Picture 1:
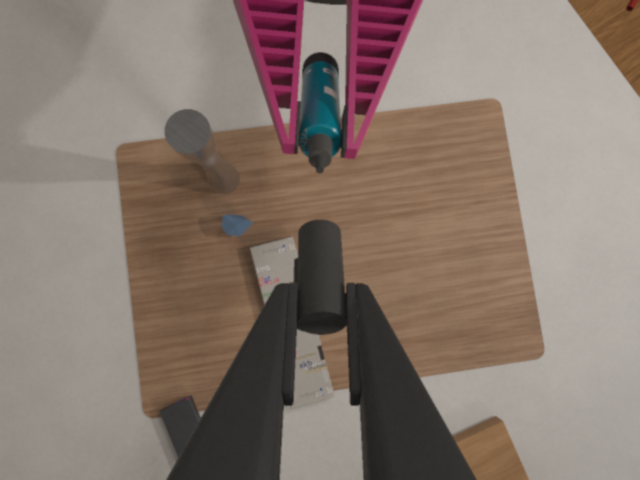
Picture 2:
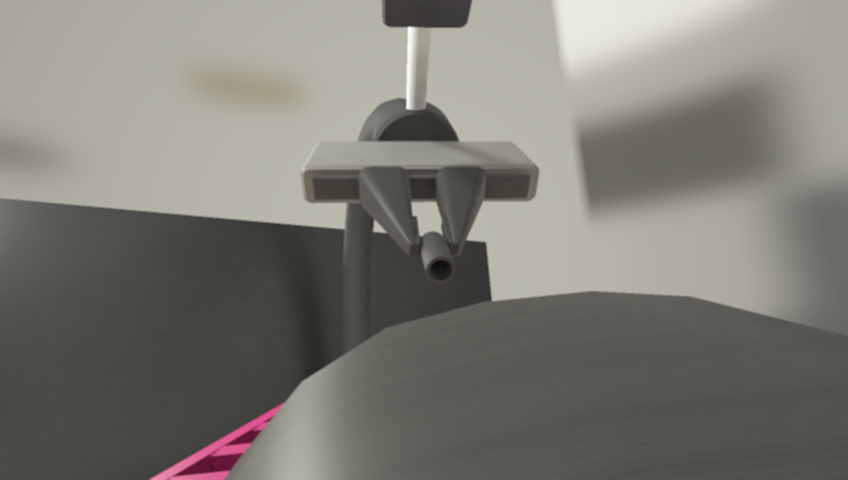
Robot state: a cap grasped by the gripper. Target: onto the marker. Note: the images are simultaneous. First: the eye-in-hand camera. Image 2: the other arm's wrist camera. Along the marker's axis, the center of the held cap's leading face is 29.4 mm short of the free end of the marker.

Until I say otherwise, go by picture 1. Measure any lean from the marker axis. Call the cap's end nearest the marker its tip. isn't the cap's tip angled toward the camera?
yes

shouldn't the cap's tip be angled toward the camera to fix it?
no

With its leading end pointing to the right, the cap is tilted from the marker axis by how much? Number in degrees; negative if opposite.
-2

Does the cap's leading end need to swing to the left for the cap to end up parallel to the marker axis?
No

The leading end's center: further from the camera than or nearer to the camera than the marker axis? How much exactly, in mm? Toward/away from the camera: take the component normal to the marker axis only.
1.0 mm nearer

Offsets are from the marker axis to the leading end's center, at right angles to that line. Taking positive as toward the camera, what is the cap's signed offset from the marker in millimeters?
+1.0 mm
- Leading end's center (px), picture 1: (319, 232)
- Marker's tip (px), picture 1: (319, 170)
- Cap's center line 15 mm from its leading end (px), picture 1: (320, 276)
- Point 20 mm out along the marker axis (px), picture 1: (319, 212)
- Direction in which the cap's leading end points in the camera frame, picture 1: [-0.03, -0.79, 0.61]
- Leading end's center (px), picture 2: (440, 270)
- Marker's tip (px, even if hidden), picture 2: (450, 315)
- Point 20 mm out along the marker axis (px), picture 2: (443, 284)
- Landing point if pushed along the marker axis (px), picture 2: (450, 313)
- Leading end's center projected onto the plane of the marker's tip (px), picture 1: (319, 168)
